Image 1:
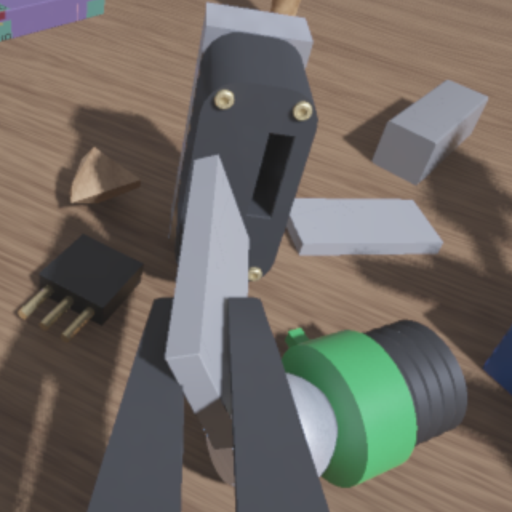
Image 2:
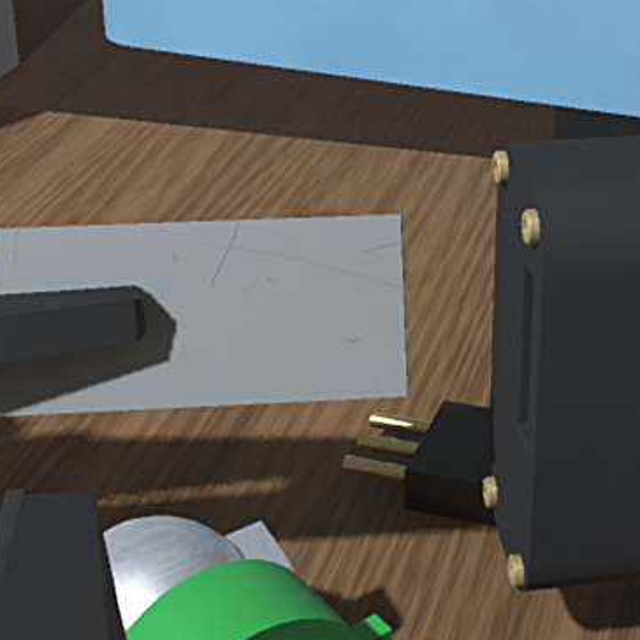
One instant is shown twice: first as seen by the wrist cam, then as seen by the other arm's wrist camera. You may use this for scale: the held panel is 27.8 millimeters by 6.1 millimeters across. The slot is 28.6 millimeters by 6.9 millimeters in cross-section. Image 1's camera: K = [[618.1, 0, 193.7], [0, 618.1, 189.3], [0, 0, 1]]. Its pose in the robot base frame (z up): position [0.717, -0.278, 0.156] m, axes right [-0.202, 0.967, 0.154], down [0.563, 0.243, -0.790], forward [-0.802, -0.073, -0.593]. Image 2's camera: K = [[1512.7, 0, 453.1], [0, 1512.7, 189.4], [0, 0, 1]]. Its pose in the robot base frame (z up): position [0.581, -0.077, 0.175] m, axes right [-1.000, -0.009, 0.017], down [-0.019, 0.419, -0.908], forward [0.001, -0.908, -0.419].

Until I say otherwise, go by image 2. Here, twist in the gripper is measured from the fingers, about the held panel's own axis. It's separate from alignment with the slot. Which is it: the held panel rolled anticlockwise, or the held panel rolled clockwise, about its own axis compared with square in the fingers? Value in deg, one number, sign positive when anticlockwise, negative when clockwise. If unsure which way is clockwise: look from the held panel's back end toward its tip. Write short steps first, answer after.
Across its tip, its midline runs from [400, 214] to [407, 394]
Square in the fingers, that would run from [402, 218] to [404, 388]
So it's rolled about 18° anticlockwise
=> 18
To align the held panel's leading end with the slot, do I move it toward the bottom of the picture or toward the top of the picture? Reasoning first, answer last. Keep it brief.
Tip at [403, 304], slot at [524, 354]
Gap along the axis ≈ 16.1 mm
Pushed straight in, it lands at [505, 297]
Its miss has a component of 58.7 px toward the top of the picture
Scale that way ≈ 6.57 px/mm
Offset = 58.7 / 6.57 = 8.9 mm
=> down
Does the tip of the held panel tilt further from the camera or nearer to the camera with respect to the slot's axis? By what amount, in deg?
nearer, 3 degrees
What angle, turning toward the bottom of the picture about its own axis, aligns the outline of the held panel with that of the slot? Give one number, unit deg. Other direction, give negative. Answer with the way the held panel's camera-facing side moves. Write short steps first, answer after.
Across its tip, its midline runs from [400, 214] to [407, 394]
Matched to the slot, that would run from [403, 223] to [403, 381]
So it's rolled about 27° toward the top of the picture
=> 27
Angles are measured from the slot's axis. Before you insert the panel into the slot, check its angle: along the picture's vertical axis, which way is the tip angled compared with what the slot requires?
Down
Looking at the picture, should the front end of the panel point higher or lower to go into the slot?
higher
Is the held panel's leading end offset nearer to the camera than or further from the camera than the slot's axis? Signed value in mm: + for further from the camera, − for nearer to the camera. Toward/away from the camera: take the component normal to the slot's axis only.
11.2
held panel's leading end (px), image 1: [222, 200]
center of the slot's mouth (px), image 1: [269, 178]
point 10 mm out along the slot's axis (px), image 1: [272, 199]
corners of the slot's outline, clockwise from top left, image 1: [269, 133], [294, 137], [270, 218], [247, 214]
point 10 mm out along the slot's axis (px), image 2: [458, 359]
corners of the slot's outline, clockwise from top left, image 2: [522, 258], [533, 280], [525, 448], [516, 422]
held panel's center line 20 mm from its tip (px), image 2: [273, 310]
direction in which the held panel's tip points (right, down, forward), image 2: [0.99, -0.03, 0.11]
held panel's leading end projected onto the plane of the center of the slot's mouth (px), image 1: [221, 165]
